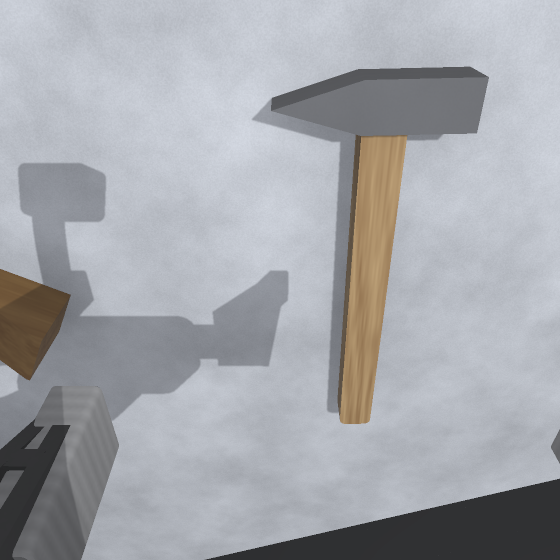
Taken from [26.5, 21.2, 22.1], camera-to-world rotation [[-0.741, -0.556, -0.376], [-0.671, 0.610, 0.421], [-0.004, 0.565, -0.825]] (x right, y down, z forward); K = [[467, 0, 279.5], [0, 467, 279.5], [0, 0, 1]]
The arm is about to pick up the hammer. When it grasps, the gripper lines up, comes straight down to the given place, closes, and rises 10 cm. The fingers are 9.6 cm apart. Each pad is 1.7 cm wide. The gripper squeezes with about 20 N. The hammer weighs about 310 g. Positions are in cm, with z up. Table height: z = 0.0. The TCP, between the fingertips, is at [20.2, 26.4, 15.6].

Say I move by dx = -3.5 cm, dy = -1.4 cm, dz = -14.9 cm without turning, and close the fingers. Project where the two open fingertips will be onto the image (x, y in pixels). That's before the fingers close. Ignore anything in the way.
[280, 190] and [475, 189]

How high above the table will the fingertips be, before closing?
0.7 cm

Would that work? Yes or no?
Yes
